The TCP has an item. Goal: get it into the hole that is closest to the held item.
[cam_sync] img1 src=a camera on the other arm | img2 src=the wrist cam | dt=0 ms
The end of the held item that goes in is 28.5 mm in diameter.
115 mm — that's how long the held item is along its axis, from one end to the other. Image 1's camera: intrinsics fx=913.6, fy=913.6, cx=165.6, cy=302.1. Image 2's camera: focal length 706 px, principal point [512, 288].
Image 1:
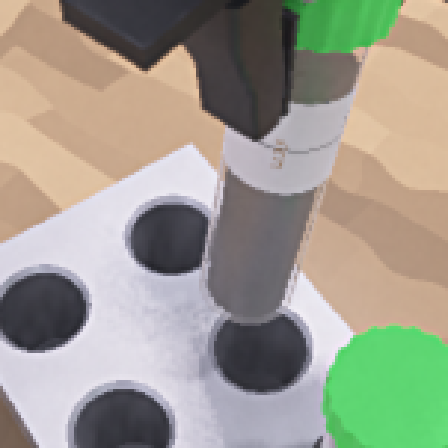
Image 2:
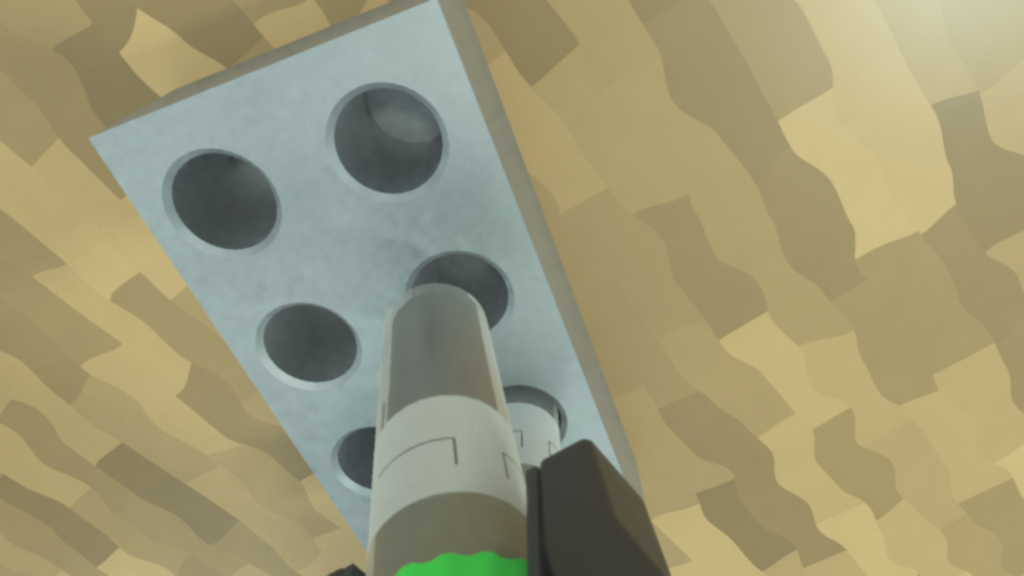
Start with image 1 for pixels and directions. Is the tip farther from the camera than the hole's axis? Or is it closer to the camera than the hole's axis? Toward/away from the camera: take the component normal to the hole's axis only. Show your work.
Image 1: tip at [245, 288], hole at [260, 345]
Image 2: tip at [435, 329], hole at [459, 300]
Let g be the gap along the axis, d the offset away from image 1's camera, and s the offset to the right in image 1
s ≈ -6.3 mm
In image 1 it looks 16.7 mm out along the axis: 0.46 g + 0.89 d + 0.02 s = 16.7
In image 2 it looks 8.8 mm out along the axis: 0.51 g - 0.85 d + 0.15 s = 8.8
Solving: g = 27.2 mm, d = 4.9 mm
Answer: Farther
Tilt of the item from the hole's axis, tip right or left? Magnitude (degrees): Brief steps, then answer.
Tip at [245, 288]
50 mm back along its center line: [273, 172]
If it were straight, that would be at [251, 189]
The difference has a component of 20.3 px right
At about 3.87 px/mm, that's 20.3 / 3.87 = 5.2 mm
Its tail end leans asin(5.2 / 50) = 6° that way, so its tip points left
Answer: 6° left
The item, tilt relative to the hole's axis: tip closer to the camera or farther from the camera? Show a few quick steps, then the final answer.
If it were straight, the item would be seen about 31° from end-on
It's seen about 39° from end-on
Its tail end leans 39 - 31 = 8° farther from the camera, so its tip points closer to the camera
Answer: Closer
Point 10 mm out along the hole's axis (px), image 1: [261, 331]
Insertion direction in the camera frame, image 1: [0.04, 0.50, 0.87]
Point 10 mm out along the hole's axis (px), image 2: [457, 316]
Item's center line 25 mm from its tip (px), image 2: [439, 375]
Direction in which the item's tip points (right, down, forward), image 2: [-0.13, -0.40, 0.91]
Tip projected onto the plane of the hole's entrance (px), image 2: [444, 281]
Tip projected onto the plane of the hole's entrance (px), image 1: [242, 331]
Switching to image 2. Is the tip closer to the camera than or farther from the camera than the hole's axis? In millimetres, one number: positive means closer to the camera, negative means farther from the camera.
5.7
